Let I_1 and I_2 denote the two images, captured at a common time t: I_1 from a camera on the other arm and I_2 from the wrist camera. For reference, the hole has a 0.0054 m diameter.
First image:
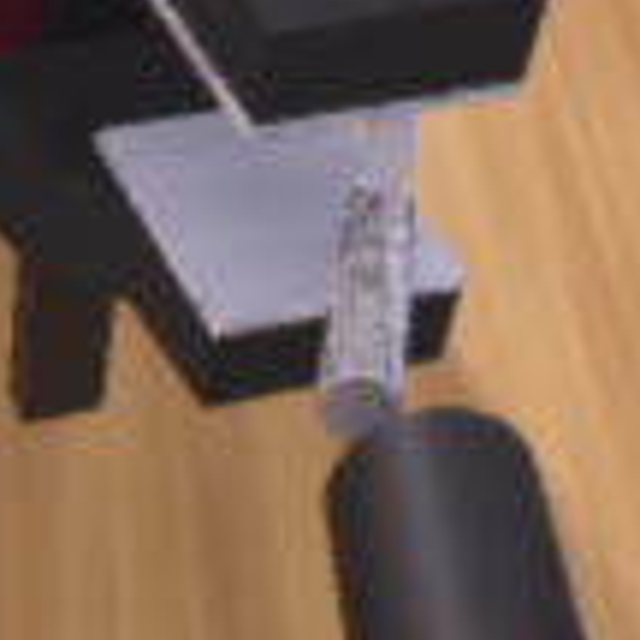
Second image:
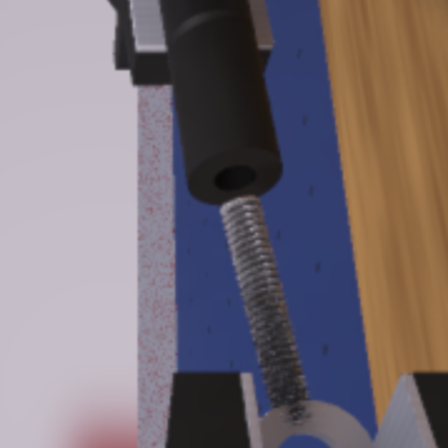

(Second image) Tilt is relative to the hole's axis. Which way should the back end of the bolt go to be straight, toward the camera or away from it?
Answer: Toward the camera, by 12°.

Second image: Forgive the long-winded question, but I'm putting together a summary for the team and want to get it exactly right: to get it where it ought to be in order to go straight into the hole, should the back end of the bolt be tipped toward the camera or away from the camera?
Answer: Toward

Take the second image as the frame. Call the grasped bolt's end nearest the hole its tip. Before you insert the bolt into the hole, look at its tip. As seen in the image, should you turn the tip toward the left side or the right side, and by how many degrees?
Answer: The right side, 4 degrees

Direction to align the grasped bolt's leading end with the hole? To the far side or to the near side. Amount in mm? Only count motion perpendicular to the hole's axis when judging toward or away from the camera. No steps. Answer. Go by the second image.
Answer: far side, 4 mm

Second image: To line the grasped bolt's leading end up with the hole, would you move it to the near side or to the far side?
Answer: far side
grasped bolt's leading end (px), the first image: (358, 409)
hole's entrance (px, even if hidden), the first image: (430, 493)
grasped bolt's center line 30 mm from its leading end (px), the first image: (381, 195)
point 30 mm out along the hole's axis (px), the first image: (366, 201)
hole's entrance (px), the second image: (234, 178)
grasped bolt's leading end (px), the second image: (239, 204)
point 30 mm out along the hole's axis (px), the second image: (274, 401)
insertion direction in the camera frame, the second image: [-0.09, -0.93, 0.36]
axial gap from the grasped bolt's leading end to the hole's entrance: 6 mm
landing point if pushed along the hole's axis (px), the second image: (231, 161)
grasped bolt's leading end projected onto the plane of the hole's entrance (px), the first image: (371, 478)

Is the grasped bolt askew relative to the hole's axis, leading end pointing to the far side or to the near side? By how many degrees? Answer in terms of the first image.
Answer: near side, 10°

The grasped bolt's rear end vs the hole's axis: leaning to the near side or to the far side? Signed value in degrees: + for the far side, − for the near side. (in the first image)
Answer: 10
